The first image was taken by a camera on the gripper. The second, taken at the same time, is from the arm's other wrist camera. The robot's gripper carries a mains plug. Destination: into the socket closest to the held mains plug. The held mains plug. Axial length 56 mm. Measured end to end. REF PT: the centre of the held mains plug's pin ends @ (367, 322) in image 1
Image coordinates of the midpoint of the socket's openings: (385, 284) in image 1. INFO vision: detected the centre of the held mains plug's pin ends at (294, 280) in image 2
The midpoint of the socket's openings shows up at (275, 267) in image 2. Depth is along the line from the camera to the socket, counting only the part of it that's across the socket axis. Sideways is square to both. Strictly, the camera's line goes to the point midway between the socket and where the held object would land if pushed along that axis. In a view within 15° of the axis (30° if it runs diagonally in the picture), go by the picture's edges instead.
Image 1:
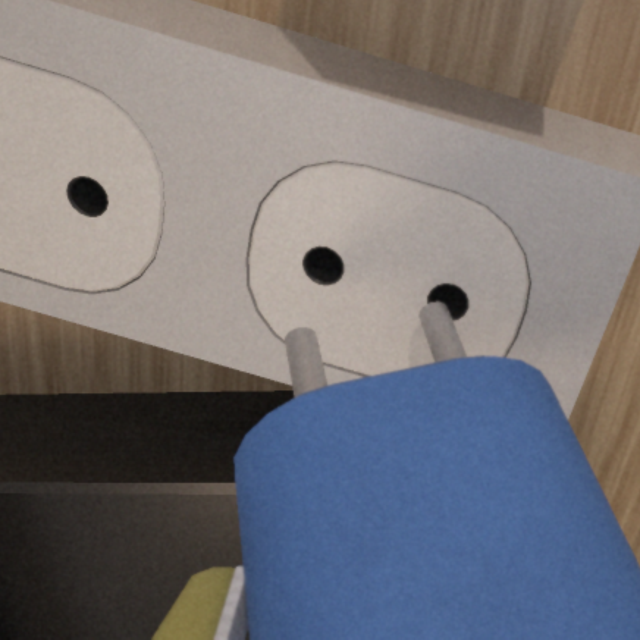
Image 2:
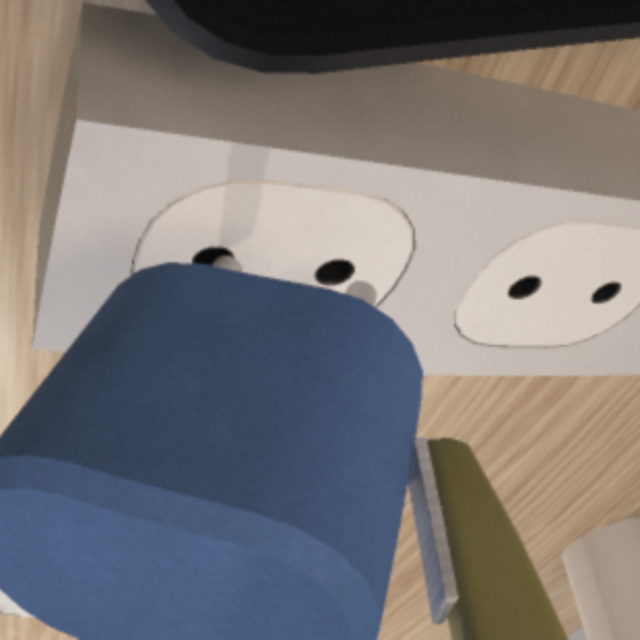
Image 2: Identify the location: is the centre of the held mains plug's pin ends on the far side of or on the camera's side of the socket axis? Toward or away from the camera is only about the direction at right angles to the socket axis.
camera's side
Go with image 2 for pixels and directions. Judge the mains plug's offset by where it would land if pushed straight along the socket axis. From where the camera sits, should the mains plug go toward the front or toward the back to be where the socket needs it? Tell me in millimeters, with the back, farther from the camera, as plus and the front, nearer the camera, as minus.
+3.2 mm
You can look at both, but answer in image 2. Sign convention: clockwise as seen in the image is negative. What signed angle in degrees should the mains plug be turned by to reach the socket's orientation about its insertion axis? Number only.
-15.0
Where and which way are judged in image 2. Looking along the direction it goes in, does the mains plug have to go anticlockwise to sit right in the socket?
No
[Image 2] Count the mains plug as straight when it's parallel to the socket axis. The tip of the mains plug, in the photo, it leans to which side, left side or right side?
right
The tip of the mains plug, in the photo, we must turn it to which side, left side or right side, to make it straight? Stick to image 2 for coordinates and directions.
left
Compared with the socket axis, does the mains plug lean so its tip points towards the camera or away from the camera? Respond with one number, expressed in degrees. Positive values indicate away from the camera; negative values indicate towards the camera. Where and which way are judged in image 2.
23.4
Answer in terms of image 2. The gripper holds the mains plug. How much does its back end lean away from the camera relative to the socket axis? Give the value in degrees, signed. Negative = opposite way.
-23.4
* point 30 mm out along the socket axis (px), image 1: (330, 398)
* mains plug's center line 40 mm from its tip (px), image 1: (444, 588)
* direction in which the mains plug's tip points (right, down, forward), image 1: [-0.30, -0.66, 0.69]
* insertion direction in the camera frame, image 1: [0.10, -0.42, 0.90]
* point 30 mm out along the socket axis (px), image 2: (310, 447)
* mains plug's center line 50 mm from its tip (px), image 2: (173, 549)
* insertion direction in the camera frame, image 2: [-0.10, -0.66, 0.75]
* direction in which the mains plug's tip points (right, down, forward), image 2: [0.30, -0.36, 0.88]
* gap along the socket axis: 5.6 mm
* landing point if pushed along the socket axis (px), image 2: (288, 250)
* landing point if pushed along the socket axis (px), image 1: (376, 305)
